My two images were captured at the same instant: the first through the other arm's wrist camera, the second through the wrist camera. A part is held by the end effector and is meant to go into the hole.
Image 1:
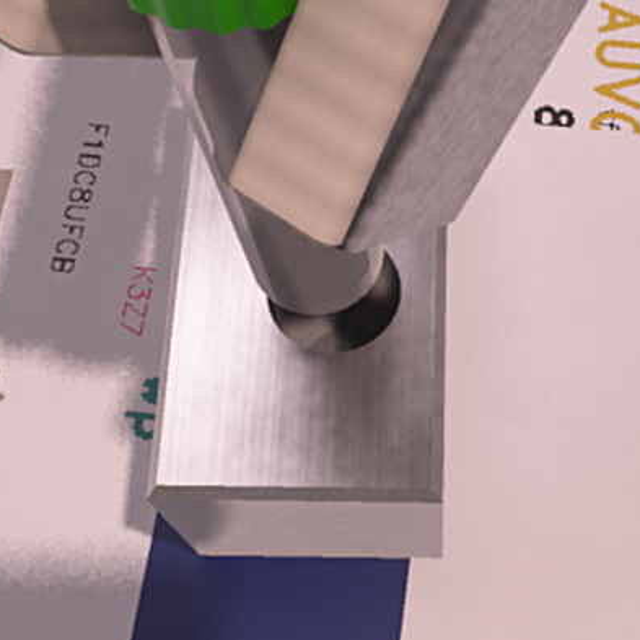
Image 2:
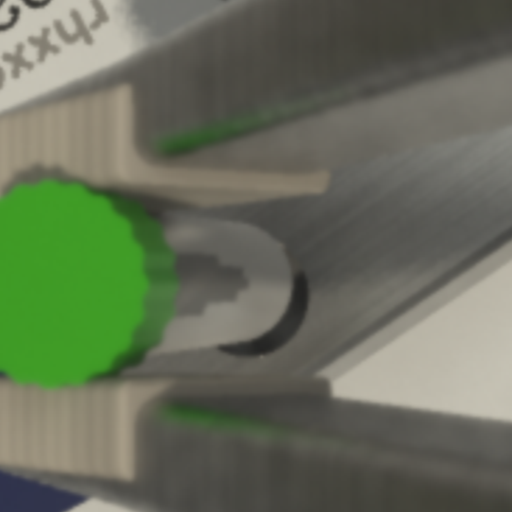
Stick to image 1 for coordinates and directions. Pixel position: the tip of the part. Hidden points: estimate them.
(317, 255)
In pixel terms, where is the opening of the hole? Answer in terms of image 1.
(334, 290)
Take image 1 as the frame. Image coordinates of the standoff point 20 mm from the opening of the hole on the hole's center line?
(317, 209)
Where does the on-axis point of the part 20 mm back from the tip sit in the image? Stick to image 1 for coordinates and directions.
(296, 173)
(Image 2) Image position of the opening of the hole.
(247, 295)
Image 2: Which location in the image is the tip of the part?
(235, 282)
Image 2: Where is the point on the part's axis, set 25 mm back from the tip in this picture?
(180, 282)
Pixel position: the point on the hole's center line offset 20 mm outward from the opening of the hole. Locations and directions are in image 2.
(215, 291)
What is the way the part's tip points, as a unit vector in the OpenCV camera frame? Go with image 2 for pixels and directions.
[0.33, -0.01, 0.94]
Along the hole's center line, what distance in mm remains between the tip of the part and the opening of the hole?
7.8 mm
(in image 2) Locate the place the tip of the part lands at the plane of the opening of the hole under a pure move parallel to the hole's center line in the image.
(247, 284)
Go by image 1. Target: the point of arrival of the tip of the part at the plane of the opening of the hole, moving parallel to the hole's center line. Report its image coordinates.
(323, 284)
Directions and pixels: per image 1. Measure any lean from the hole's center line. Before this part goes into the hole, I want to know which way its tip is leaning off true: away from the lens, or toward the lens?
Away from the lens
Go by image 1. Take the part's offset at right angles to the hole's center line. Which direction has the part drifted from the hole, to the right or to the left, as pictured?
It has drifted to the left.
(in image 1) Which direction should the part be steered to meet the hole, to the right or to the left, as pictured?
It should be steered to the right.
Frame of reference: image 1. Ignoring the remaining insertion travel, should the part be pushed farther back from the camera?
No.
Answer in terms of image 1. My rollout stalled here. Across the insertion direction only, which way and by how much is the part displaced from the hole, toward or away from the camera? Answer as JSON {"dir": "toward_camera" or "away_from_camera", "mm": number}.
{"dir": "away_from_camera", "mm": 1.1}
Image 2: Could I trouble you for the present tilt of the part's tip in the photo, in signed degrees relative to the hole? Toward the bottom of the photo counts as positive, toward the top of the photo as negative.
-2°
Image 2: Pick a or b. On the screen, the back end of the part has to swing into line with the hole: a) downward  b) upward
b
